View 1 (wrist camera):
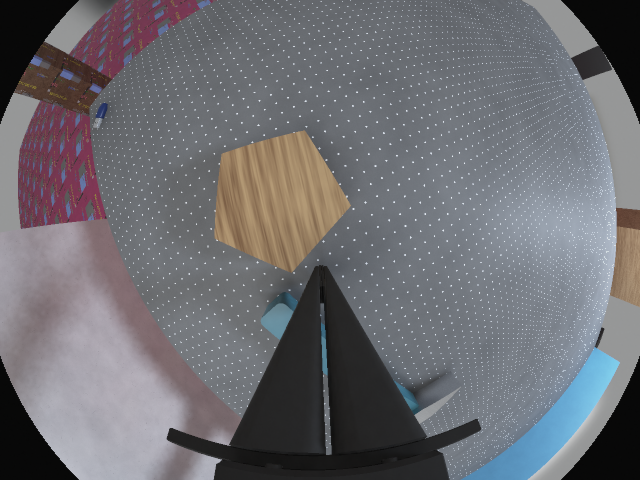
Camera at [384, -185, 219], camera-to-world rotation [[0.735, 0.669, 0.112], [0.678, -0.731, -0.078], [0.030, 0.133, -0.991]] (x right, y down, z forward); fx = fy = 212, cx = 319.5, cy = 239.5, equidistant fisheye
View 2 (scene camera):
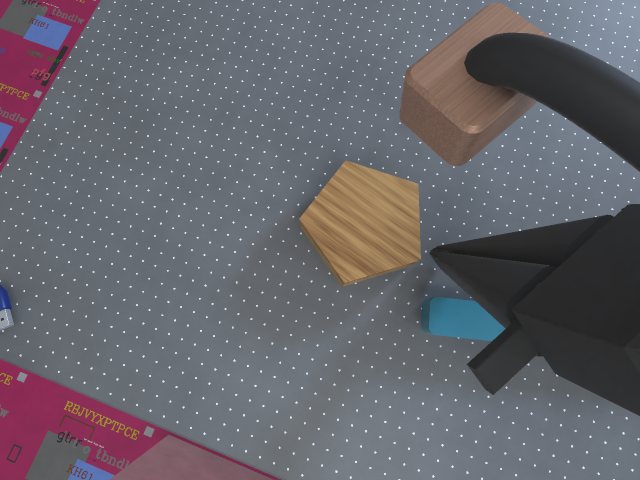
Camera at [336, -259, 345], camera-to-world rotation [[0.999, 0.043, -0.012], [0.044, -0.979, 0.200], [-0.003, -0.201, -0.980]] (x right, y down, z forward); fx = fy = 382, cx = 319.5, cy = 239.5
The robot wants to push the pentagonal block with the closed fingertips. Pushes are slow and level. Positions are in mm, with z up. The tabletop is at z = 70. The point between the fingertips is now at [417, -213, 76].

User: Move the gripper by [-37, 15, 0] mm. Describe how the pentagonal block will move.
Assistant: It slides along with almost no turn.
